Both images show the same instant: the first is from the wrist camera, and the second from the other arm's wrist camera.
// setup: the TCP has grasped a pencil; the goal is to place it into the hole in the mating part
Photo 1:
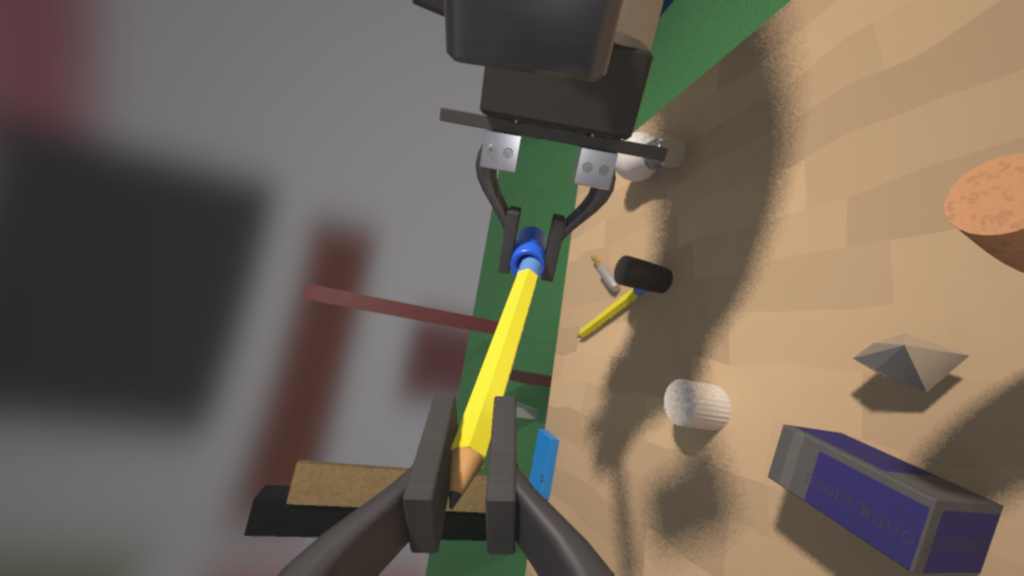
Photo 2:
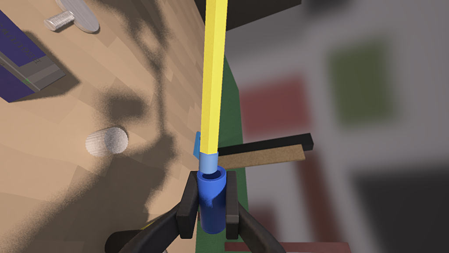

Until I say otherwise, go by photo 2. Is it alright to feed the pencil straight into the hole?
Not yet. Swing the pencil's tail end 6° left and 5° closer to the camera, pivoting on its leading end. Move the pencil 2 mm right and 1 mm farther from the camera. Then slide it straight in.
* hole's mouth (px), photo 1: (527, 265)
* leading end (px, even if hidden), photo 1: (531, 266)
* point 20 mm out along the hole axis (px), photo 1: (524, 282)
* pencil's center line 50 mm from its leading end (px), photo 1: (511, 324)
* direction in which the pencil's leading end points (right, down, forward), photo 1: [0.20, -0.52, 0.83]
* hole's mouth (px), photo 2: (211, 172)
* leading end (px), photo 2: (207, 170)
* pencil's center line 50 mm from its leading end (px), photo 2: (212, 82)
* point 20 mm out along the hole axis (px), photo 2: (210, 141)
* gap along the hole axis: 2 mm
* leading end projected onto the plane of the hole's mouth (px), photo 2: (208, 173)
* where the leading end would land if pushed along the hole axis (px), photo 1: (531, 264)
